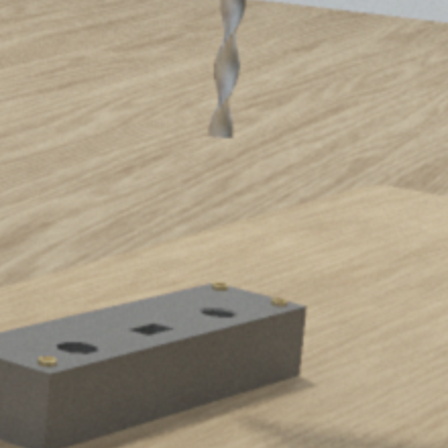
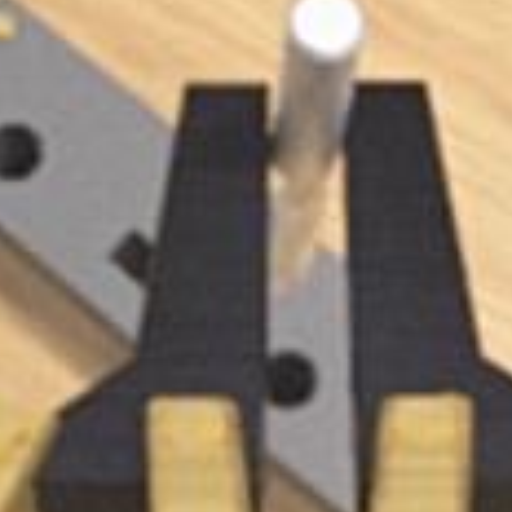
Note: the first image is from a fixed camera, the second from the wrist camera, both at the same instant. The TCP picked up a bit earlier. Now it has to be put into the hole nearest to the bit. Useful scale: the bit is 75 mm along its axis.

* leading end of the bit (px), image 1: (220, 137)
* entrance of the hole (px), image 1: (218, 312)
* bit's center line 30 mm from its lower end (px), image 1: (231, 21)
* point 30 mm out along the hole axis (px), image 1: (229, 201)
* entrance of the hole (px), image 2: (287, 379)
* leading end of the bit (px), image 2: (283, 268)
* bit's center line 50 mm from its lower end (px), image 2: (308, 125)
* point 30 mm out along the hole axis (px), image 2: (283, 331)
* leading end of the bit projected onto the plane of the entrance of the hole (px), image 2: (288, 354)
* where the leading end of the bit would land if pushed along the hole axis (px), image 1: (203, 311)

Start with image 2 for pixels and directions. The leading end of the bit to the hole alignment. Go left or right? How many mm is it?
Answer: 0 mm

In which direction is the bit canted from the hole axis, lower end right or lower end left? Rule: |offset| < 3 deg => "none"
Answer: left

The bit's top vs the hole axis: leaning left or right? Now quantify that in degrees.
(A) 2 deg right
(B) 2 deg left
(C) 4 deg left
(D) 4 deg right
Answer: D

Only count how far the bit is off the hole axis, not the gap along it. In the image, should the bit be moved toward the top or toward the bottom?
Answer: Bottom

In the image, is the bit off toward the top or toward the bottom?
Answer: Top

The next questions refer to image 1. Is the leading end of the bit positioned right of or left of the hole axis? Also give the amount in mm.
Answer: left, 4 mm

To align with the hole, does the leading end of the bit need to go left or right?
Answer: right
